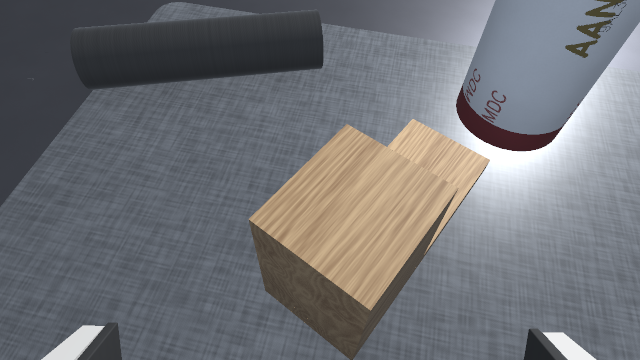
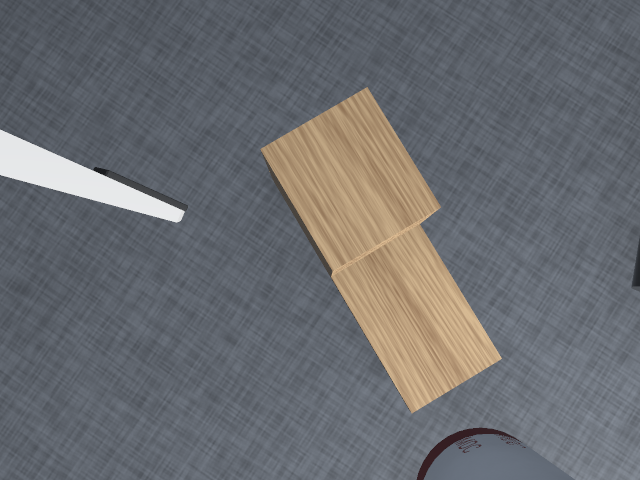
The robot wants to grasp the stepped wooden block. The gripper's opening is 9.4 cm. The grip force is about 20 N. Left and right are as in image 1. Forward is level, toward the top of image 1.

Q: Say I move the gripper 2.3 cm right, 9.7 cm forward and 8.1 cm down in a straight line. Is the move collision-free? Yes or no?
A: No
